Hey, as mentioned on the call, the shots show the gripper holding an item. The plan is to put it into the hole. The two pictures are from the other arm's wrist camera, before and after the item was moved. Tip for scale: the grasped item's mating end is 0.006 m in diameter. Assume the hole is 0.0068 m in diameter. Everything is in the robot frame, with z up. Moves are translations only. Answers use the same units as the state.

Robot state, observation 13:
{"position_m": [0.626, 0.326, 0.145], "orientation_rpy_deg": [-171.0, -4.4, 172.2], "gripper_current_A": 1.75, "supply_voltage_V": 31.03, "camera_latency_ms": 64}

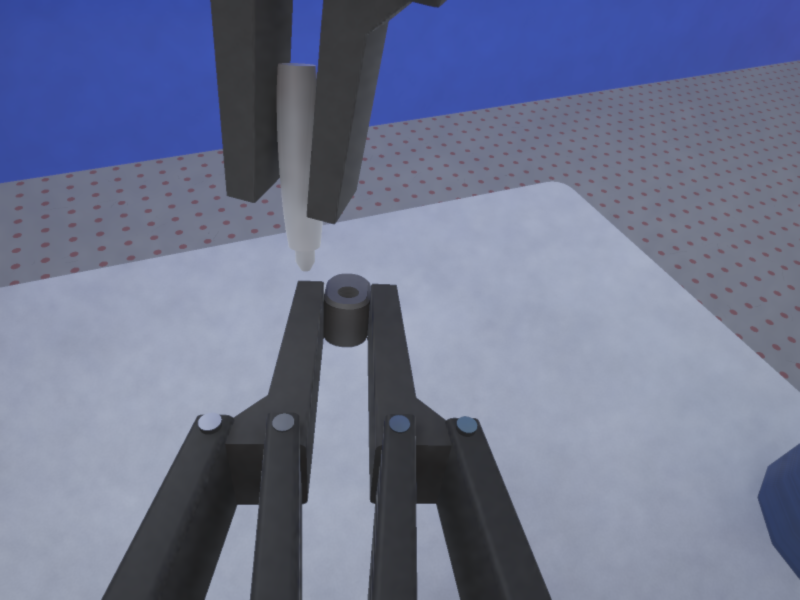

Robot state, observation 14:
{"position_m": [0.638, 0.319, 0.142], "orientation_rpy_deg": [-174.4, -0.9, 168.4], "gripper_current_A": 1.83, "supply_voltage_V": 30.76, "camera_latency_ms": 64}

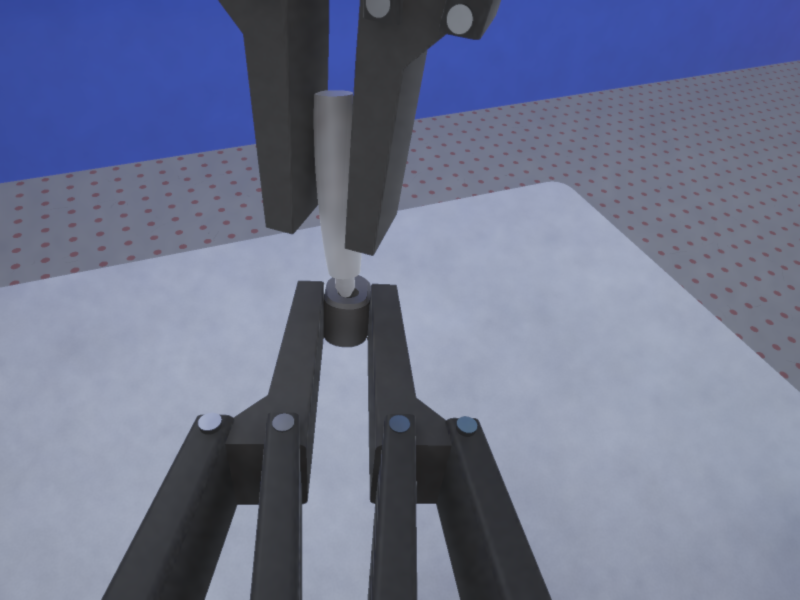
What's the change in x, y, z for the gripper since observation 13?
[0.012, -0.007, -0.003]
